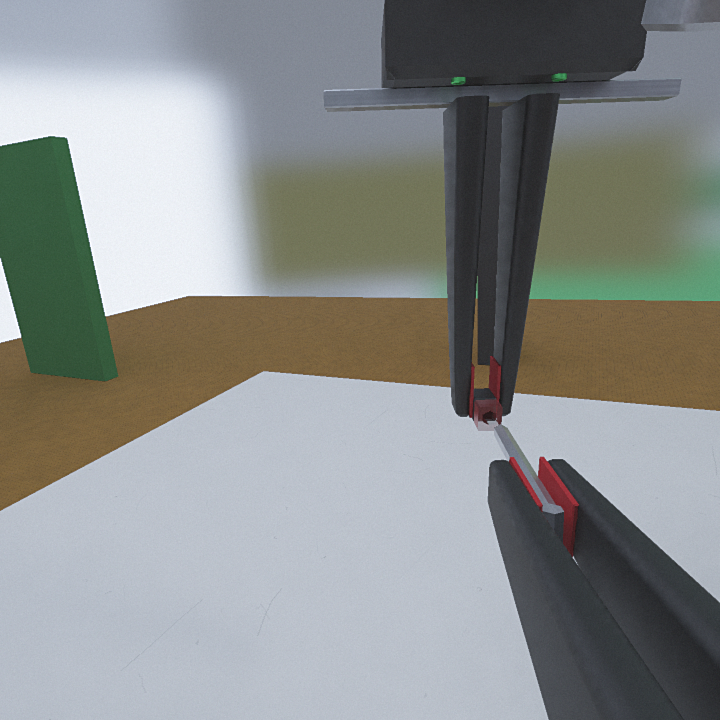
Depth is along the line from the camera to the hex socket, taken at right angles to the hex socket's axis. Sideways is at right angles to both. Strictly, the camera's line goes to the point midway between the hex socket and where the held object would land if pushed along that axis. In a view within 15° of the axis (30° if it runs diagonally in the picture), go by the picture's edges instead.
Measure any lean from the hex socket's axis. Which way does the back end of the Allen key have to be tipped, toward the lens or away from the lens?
Away from the lens

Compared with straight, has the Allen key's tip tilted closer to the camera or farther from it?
Farther from the camera.

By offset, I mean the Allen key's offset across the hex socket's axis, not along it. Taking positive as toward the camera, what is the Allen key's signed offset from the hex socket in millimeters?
+2.7 mm

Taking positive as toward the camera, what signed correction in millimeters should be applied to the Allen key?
-2.7 mm

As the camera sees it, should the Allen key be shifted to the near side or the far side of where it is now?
the far side
